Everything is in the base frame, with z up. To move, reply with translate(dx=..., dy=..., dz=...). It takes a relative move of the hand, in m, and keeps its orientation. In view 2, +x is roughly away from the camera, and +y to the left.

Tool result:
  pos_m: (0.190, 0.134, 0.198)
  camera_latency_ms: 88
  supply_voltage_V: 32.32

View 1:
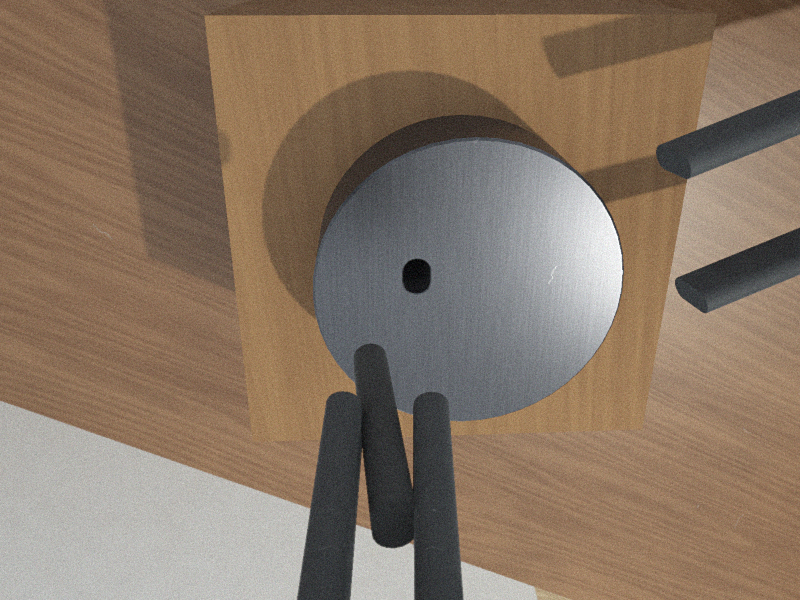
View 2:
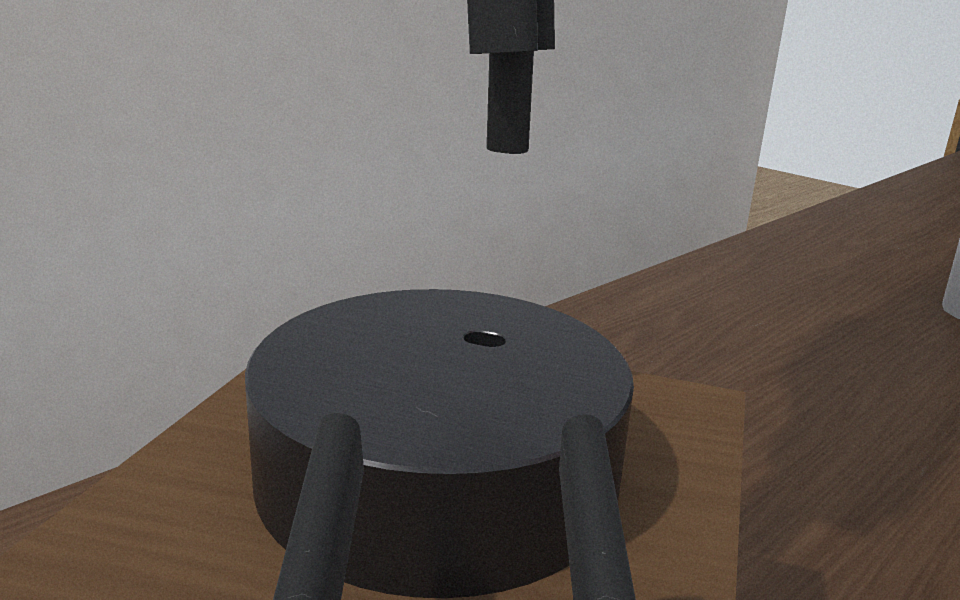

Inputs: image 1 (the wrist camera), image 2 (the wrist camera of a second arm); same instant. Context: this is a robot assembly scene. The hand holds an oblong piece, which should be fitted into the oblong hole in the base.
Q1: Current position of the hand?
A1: (0.190, 0.134, 0.198)

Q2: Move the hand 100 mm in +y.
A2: translate(dx=0.000, dy=0.100, dz=0.000)

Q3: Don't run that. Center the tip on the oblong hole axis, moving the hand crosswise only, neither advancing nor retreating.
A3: translate(dx=-0.012, dy=0.004, dz=0.000)
